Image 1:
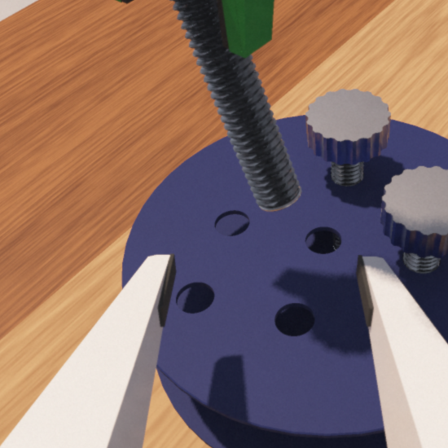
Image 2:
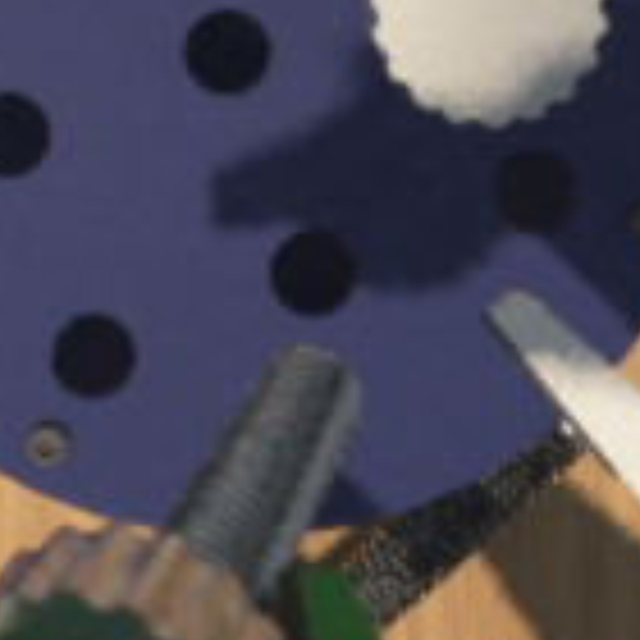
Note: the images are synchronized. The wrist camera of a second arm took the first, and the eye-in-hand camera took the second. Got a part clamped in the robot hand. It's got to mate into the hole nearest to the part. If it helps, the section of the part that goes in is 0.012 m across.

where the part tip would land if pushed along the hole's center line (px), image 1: [292, 303]

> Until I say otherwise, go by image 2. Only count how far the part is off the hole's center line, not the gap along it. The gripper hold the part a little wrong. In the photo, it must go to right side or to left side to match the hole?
Right side
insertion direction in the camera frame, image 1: [0.05, 0.60, 0.79]
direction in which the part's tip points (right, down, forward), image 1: [0.30, 0.72, 0.62]
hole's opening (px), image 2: [313, 274]
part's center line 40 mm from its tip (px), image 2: [202, 586]
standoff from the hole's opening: 46.1 mm

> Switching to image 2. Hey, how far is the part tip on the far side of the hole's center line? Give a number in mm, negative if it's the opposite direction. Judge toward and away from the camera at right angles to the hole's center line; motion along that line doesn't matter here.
-4.9
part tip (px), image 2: [311, 394]
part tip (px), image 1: [280, 198]
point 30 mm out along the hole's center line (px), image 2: [335, 368]
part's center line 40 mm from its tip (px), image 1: [218, 44]
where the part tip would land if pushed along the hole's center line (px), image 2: [282, 245]

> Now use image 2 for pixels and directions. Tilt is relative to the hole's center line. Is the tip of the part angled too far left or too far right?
Too far right

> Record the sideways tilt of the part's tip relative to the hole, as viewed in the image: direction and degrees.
Right, 19°

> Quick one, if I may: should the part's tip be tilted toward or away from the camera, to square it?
Toward

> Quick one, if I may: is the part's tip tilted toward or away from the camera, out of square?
Away
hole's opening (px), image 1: [294, 319]
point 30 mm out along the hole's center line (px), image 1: [287, 256]

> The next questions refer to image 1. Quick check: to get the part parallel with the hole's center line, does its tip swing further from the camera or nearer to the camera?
further

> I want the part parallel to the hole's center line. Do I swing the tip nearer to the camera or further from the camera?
further
